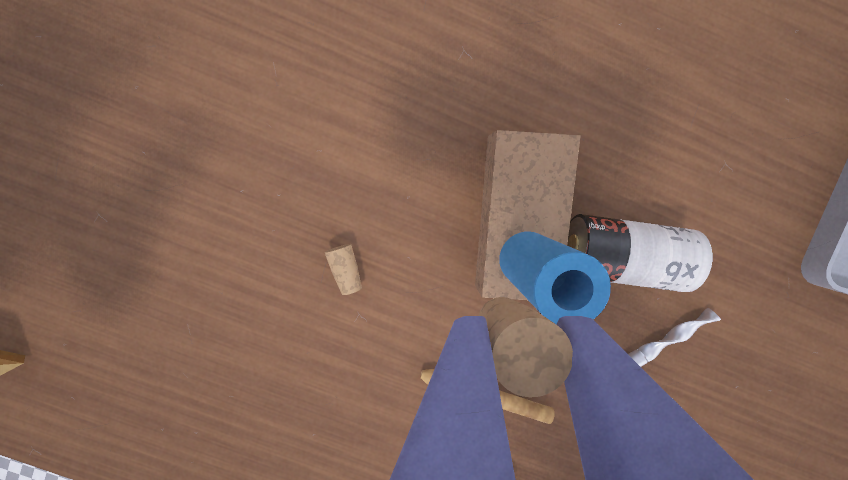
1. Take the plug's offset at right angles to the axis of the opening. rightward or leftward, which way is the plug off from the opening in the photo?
leftward
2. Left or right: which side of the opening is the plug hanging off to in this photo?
left
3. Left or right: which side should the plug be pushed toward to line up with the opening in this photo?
right
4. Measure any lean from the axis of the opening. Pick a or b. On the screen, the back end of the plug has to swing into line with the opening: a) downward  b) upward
a
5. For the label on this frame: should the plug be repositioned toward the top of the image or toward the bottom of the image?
Bottom
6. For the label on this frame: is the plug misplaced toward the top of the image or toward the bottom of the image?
Top
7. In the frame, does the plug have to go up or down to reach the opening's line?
It has to go down in the frame.
